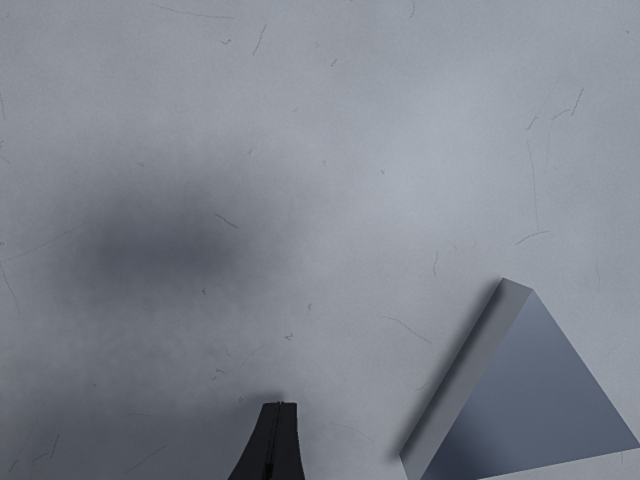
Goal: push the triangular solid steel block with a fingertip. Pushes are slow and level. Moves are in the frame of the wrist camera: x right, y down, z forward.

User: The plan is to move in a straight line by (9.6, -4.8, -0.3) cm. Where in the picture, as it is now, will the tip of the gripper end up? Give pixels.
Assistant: (595, 255)

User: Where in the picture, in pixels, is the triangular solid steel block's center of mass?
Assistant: (513, 396)

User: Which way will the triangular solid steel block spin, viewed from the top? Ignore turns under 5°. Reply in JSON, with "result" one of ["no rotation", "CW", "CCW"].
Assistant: {"result": "CW"}
